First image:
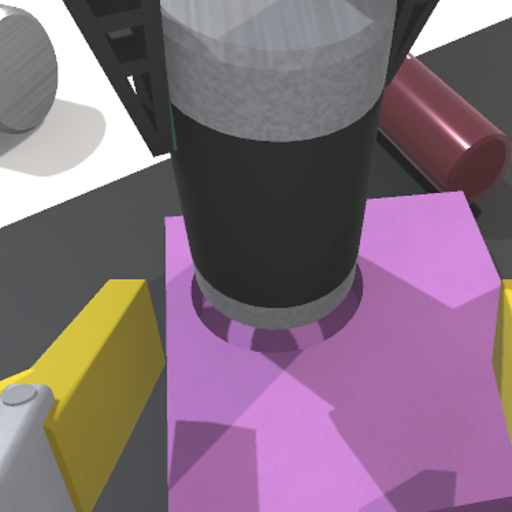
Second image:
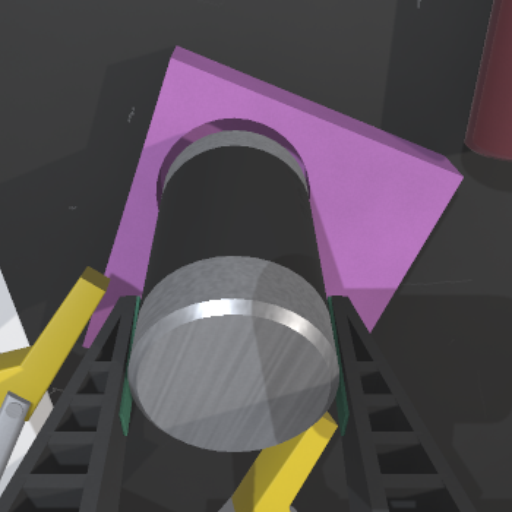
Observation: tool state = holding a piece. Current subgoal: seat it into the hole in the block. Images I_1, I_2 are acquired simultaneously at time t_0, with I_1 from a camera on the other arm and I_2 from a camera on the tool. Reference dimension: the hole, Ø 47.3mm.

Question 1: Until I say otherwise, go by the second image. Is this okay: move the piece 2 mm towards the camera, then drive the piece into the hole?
No. That move goes the wrong way. Tilt the piece's back end 7° towards the camera, pivoting on its leading end. Move the piece 2 mm away from the camera. Then slide it straight in.
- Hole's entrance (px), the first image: (278, 283)
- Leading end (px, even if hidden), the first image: (276, 266)
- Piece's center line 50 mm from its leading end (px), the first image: (273, 121)
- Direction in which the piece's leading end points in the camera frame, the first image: [-0.13, 0.51, 0.85]
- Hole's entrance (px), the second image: (233, 197)
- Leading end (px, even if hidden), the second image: (235, 197)
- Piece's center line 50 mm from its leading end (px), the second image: (234, 298)
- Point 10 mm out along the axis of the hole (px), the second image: (233, 209)
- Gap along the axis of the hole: 5 mm
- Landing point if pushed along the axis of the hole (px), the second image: (235, 191)
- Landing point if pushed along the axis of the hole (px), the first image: (277, 278)

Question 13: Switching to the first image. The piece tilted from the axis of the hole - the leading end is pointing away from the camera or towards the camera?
Away

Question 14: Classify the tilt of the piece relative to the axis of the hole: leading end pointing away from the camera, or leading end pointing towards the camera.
Away

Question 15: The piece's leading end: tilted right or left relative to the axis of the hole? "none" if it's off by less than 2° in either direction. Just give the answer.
Left

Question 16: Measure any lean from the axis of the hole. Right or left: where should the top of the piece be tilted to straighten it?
left
